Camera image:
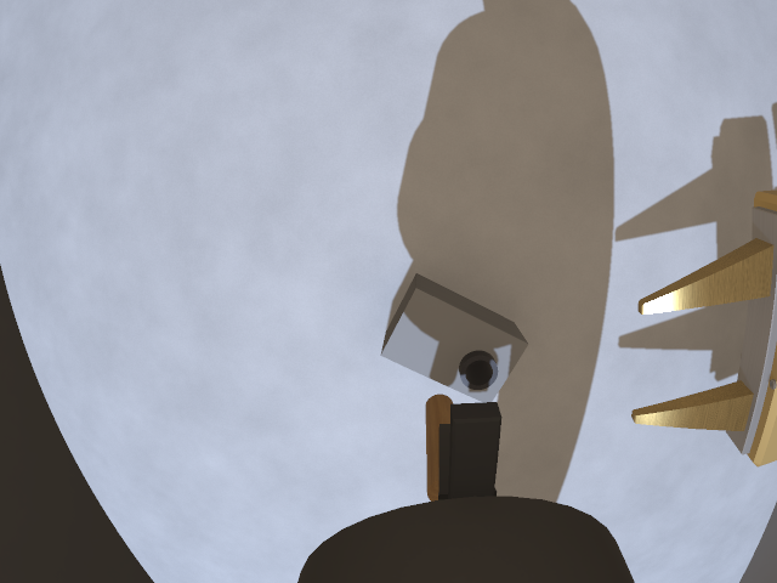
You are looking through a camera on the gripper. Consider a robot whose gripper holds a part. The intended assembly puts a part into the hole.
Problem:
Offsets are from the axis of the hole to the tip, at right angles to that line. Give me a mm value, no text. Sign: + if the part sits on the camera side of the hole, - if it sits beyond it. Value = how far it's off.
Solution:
-7.5
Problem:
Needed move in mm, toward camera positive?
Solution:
7.5 mm
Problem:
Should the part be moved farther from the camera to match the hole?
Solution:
No
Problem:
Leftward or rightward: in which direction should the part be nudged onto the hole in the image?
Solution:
Rightward
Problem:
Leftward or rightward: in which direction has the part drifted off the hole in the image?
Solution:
Leftward
